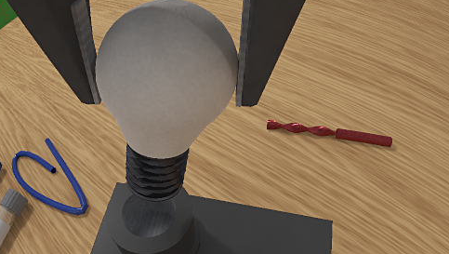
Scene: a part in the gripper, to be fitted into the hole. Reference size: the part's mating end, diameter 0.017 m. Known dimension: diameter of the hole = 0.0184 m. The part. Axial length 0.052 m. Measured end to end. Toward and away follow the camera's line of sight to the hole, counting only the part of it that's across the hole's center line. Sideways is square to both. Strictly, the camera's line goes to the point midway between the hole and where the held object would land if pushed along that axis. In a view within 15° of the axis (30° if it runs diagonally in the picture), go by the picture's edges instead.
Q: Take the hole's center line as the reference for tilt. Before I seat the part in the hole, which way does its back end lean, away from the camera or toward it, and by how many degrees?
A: Away from the camera, by 7 degrees.
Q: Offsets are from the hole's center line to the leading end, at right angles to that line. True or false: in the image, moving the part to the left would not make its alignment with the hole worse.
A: True
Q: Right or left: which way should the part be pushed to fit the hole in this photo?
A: It should be pushed to the left.
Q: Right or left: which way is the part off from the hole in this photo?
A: It's off to the right.
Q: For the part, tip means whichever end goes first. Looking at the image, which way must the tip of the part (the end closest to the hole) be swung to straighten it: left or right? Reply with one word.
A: right
